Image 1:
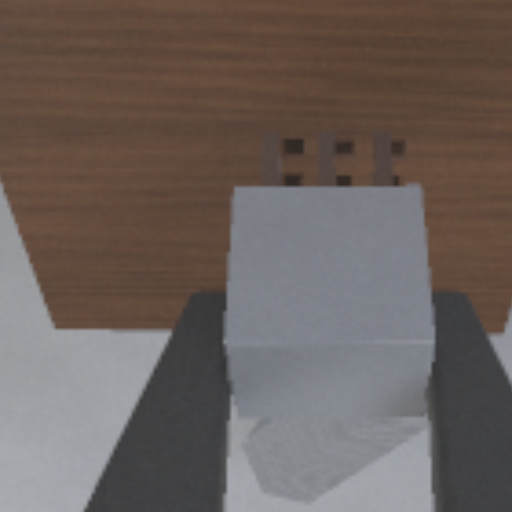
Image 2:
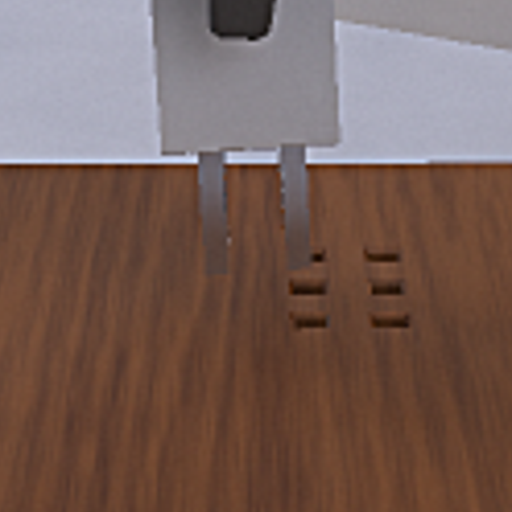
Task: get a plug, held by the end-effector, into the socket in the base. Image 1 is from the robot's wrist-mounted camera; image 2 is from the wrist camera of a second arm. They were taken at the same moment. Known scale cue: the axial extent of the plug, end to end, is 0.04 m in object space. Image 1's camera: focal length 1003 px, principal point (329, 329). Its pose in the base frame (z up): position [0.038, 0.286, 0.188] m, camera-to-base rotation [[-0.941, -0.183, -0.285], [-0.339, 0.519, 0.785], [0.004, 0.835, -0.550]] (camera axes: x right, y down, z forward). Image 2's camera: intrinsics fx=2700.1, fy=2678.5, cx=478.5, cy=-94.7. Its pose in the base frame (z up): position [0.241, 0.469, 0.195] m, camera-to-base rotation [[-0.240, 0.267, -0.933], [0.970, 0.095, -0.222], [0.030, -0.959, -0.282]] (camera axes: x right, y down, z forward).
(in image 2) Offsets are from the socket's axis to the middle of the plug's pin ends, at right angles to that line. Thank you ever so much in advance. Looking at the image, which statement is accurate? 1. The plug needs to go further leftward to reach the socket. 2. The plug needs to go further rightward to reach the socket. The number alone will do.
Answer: 2
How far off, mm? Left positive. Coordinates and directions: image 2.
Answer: 9.4 mm
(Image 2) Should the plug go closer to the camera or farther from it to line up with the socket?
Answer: Farther
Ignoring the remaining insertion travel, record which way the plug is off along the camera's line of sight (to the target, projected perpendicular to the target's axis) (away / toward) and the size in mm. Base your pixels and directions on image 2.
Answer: Toward, 3.0 mm
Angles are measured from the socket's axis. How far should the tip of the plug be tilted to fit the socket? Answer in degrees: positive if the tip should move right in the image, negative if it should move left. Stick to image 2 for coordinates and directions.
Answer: -3.6°
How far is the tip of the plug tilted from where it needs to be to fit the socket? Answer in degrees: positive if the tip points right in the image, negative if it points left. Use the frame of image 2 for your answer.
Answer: +3.6°
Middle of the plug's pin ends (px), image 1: (326, 158)
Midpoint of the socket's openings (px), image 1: (342, 166)
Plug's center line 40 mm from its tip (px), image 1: (329, 381)
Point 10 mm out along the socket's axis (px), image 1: (343, 214)
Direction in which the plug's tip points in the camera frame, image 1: [-0.01, -0.80, 0.60]
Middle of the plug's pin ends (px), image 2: (256, 235)
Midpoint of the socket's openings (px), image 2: (347, 286)
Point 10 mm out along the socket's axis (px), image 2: (349, 197)
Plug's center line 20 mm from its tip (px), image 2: (245, 50)
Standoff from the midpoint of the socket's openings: 7.0 mm
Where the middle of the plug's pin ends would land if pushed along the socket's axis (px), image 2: (256, 298)
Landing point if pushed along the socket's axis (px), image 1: (326, 124)
